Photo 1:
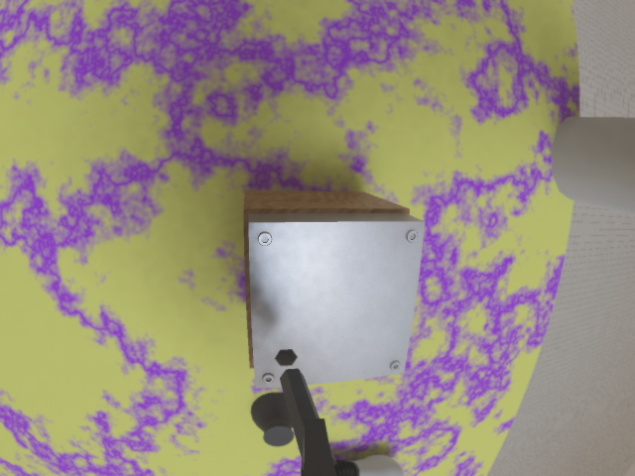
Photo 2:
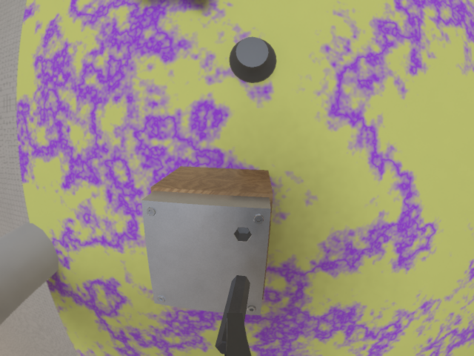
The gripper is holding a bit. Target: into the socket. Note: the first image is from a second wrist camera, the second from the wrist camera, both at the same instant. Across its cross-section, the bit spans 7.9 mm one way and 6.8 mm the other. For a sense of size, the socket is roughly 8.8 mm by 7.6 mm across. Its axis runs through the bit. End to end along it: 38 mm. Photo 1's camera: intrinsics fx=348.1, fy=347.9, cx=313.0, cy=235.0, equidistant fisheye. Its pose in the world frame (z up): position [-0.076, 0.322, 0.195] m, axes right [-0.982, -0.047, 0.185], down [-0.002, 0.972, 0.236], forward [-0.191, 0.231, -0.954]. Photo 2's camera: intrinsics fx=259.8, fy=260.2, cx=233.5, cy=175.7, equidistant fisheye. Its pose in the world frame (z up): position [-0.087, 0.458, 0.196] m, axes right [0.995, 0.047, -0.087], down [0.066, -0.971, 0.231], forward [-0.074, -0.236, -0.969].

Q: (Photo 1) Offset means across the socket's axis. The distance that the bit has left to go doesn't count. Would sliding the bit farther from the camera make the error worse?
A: No
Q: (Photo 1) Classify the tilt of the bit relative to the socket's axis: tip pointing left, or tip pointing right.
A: Left
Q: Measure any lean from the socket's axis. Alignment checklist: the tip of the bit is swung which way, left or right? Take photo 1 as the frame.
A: left
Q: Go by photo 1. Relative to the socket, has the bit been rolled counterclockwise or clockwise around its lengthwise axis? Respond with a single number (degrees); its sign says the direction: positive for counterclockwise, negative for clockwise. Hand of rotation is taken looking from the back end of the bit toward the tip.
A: -2
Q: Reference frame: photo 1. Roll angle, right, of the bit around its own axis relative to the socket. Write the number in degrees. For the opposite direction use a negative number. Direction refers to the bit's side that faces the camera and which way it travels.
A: 2
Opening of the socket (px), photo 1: (286, 357)
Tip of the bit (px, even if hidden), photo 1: (291, 376)
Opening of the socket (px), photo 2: (242, 234)
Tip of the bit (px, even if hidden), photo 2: (241, 281)
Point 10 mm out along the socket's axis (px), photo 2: (241, 244)
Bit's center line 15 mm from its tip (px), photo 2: (236, 303)
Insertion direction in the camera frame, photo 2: [0.09, -0.23, 0.97]
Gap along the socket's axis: 25.7 mm
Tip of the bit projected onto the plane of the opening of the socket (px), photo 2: (244, 251)
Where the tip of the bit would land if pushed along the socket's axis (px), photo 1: (282, 336)
